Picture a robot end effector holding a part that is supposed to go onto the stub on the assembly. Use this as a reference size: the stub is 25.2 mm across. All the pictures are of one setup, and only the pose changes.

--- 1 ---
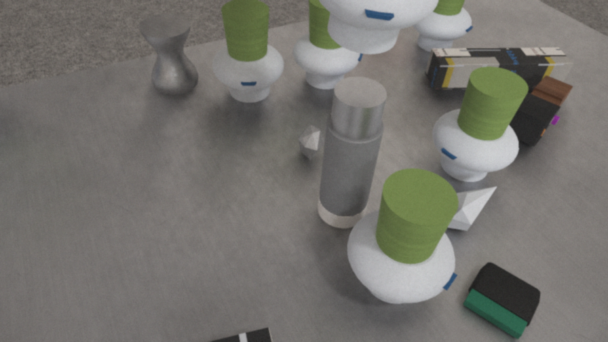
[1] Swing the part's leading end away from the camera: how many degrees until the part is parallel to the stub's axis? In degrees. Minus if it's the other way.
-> -4

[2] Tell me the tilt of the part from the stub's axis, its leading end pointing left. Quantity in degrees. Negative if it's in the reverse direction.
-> +6

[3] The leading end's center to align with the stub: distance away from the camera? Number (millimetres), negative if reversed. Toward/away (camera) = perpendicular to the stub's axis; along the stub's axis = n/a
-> -11.2

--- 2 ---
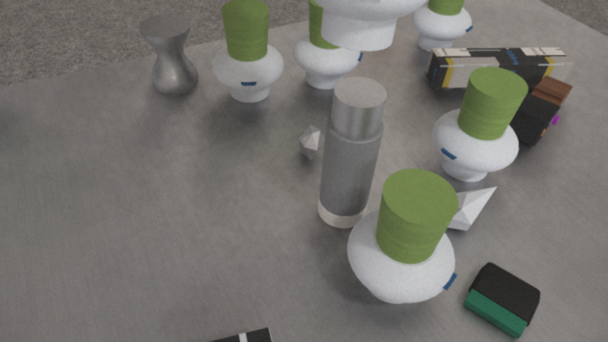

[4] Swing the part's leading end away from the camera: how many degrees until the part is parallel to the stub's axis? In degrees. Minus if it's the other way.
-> +9

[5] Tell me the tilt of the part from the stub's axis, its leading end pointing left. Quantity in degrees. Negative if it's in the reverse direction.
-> +1

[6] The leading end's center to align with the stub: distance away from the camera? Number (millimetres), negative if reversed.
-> -4.8

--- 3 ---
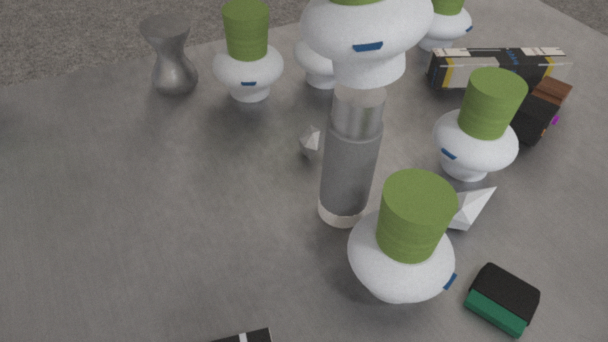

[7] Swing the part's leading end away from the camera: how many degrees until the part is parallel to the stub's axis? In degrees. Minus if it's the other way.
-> 0

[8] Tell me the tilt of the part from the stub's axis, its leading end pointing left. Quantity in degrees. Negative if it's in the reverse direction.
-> -12

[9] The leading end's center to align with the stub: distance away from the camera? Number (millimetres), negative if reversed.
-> +3.6

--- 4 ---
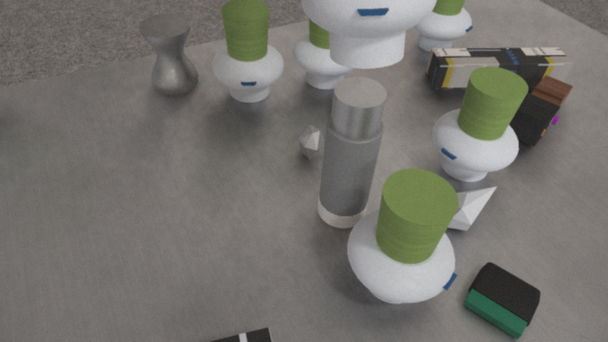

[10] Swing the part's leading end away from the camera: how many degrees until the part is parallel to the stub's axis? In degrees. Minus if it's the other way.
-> +10

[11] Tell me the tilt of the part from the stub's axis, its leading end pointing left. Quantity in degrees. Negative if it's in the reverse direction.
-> -7

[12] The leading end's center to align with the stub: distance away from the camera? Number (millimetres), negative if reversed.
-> +3.3
